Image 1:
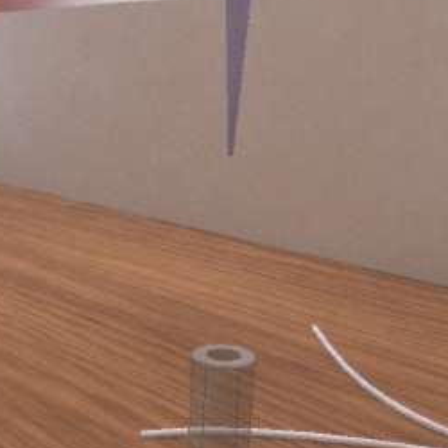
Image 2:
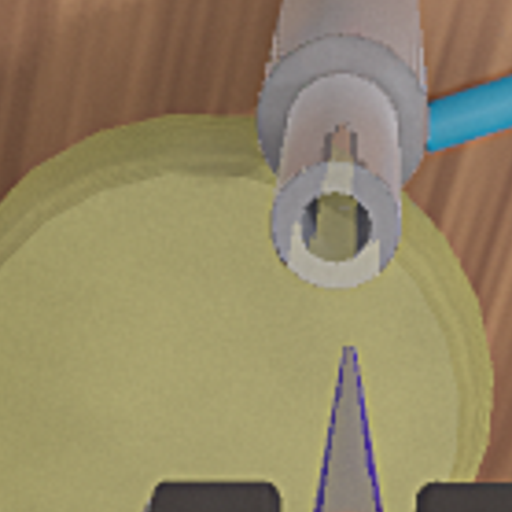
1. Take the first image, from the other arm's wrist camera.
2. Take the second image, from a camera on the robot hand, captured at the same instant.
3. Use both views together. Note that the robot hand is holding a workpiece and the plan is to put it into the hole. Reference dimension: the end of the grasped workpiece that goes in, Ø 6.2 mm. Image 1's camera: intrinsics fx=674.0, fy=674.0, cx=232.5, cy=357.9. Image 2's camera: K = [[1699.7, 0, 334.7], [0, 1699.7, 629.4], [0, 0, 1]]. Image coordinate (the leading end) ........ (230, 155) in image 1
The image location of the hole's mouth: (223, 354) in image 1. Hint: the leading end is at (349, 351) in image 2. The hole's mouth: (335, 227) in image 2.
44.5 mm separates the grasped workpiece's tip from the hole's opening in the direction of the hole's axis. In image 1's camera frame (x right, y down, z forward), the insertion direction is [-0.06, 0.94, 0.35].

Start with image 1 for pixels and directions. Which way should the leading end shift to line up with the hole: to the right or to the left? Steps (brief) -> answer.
Leading end at (230, 155), hole at (223, 354)
Gap along the axis ≈ 44.5 mm
Pushed straight in, it lands at (219, 349)
Its miss has a component of 5.1 px to the left
Scale that way ≈ 4.24 px/mm
Offset = 5.1 / 4.24 = 1.2 mm
So: right

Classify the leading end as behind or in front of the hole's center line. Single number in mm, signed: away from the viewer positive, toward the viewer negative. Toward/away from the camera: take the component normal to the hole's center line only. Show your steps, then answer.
Image 1: leading end at (230, 155), hole at (223, 354)
Image 2: leading end at (349, 351), hole at (335, 227)
Let g be the gap along the axis, d the offset away from image 1's camera, and s the offset to the right in image 1
s ≈ -1.2 mm
In image 1 it looks 42.9 mm out along the axis: 0.94 g + 0.34 d = 42.9
In image 2 it looks 2.1 mm across the axis (right is positive): 0.84 d + 0.54 s = 2.1
Solving: g = 44.5 mm, d = 3.3 mm
So: 3.3
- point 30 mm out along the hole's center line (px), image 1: (231, 225)
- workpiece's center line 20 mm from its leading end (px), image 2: (348, 441)
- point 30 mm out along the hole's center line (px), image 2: (328, 321)
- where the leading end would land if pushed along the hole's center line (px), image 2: (355, 205)
